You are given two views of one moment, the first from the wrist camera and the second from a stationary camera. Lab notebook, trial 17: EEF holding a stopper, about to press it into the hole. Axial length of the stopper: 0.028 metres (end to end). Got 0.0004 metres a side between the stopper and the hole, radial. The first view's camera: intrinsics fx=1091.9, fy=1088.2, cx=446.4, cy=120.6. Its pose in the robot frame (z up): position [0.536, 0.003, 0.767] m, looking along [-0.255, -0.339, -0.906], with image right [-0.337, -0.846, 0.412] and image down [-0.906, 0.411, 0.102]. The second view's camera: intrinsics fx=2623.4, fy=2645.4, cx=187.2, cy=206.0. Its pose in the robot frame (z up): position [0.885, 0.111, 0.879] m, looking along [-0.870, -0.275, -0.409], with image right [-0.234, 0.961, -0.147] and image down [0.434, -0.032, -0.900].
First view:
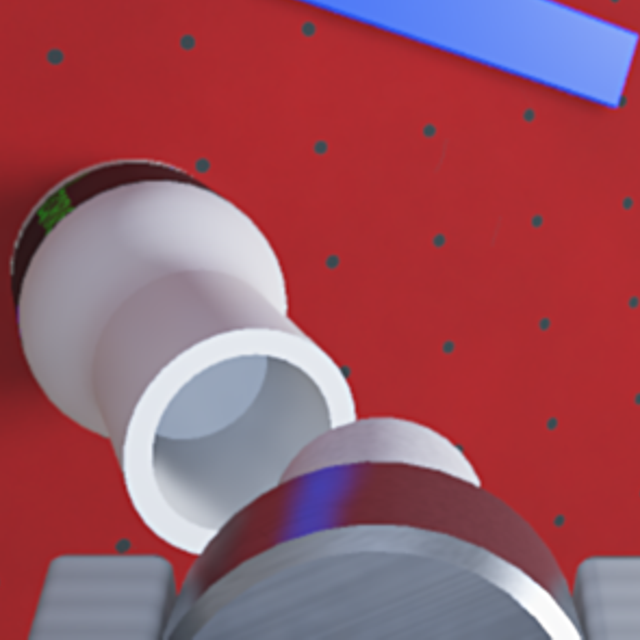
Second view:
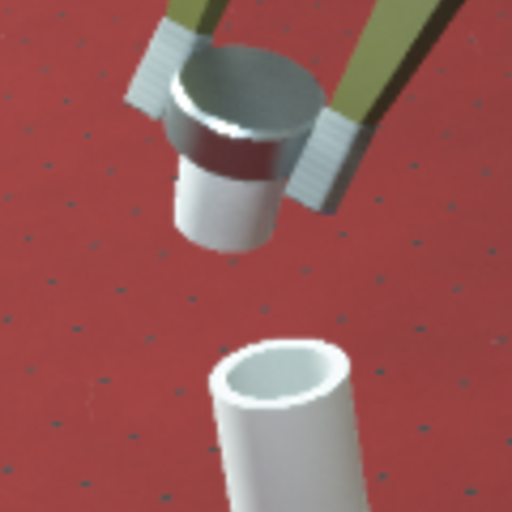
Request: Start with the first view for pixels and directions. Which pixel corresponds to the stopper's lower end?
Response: (378, 522)
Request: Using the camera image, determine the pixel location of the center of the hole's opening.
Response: (244, 443)
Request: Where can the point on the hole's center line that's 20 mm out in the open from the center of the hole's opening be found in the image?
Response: (298, 524)
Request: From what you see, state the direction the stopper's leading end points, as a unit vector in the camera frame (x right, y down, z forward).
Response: [-0.05, -0.10, 0.99]
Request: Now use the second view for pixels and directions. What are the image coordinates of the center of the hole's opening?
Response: (279, 372)
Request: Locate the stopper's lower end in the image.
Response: (223, 220)
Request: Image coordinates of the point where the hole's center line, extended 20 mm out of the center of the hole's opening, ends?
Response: (264, 273)
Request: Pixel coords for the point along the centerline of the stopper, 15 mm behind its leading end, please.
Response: (237, 151)
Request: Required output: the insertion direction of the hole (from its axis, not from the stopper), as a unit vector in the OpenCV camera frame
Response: [0.15, 0.90, 0.41]
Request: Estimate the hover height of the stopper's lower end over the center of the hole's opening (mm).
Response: 32.2
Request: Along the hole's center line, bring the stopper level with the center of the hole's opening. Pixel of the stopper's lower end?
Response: (249, 383)
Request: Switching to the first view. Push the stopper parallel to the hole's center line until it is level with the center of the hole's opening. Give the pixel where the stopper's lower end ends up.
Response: (272, 392)
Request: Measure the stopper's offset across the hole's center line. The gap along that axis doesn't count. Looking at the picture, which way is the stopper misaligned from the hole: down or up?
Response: Up
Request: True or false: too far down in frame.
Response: False
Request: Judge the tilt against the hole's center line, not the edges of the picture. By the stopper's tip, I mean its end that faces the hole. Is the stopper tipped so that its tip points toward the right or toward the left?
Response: Its tip points toward the right.
